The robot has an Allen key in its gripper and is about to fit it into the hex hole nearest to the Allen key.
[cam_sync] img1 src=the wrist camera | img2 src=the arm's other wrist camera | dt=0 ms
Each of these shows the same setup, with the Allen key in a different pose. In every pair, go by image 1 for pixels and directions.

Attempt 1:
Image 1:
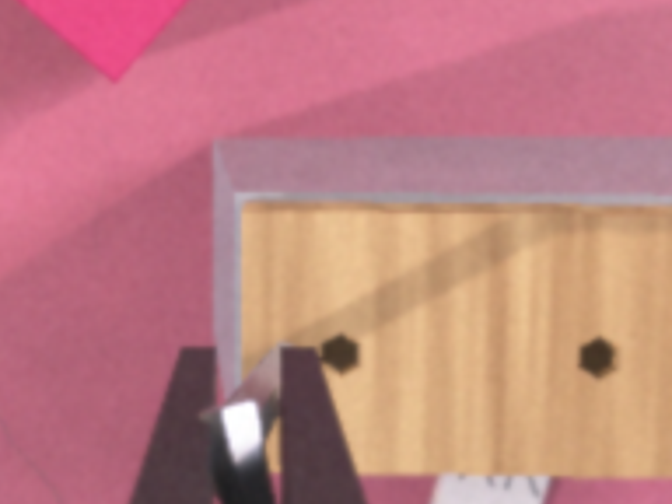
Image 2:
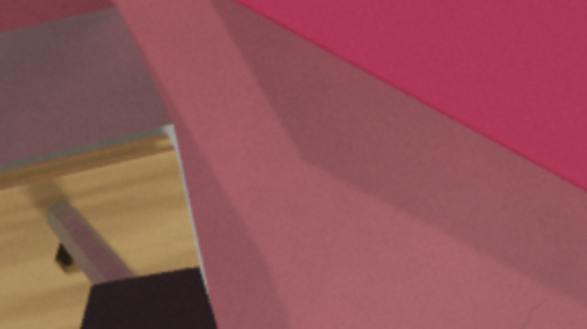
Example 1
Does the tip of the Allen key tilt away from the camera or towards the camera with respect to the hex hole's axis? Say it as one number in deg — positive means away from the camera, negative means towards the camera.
11
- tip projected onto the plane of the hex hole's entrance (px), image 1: (284, 357)
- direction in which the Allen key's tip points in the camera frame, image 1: [0.09, 0.02, 1.00]

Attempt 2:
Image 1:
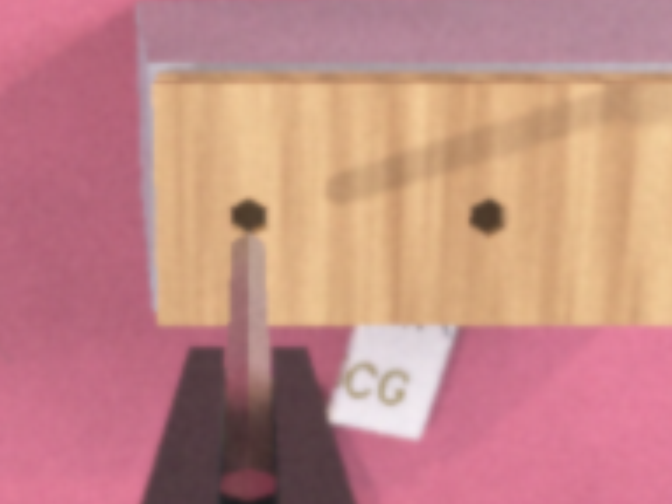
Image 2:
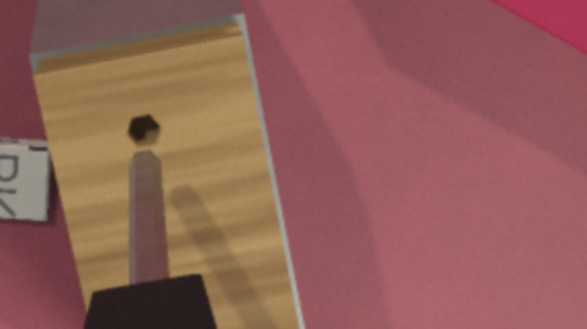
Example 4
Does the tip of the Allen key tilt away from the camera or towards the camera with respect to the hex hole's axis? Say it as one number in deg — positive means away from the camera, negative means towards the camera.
0
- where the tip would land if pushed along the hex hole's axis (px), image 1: (248, 218)
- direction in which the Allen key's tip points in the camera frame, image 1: [0.00, -0.29, 0.96]

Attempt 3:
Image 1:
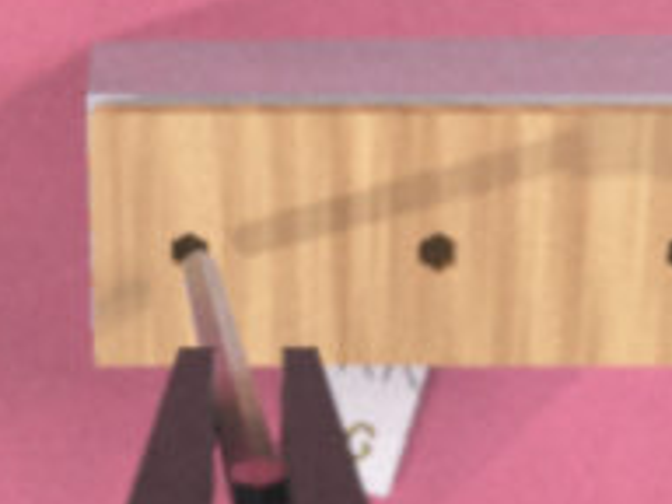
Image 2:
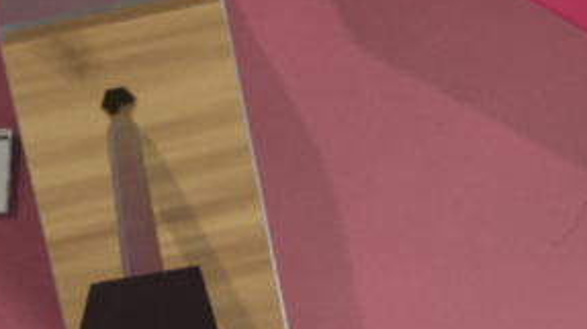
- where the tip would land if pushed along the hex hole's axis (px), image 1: (201, 254)
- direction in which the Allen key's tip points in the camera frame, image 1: [-0.11, -0.24, 0.96]
